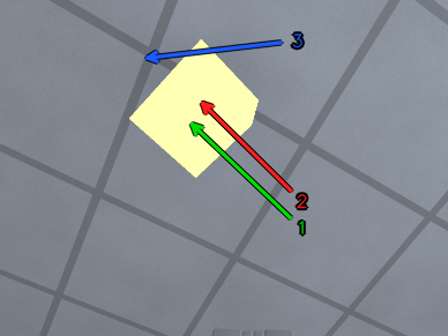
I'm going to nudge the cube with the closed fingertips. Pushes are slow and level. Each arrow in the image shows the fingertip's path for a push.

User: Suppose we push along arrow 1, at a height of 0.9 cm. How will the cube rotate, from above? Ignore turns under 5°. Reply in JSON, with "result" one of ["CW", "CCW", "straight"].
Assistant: {"result": "CW"}
